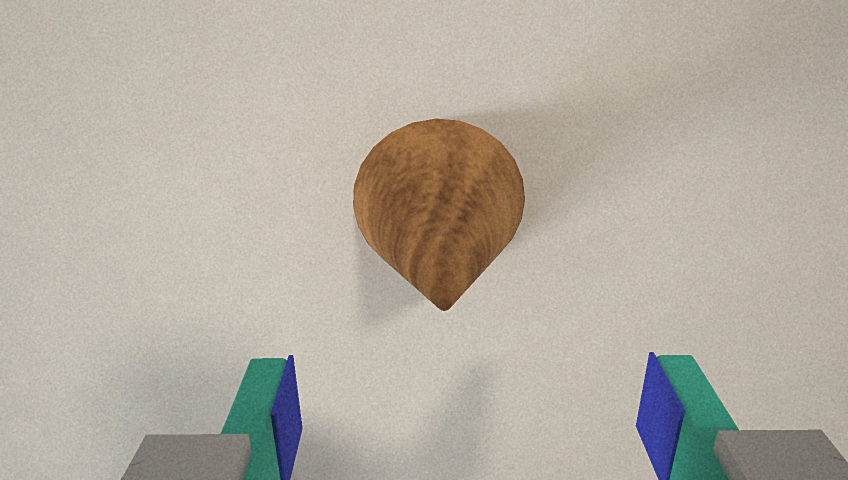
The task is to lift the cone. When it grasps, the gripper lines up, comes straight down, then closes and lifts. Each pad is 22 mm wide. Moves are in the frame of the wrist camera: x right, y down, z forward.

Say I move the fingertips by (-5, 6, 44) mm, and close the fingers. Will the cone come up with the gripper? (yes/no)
no

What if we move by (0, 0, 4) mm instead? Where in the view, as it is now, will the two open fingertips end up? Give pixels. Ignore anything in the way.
(301, 388) and (636, 386)
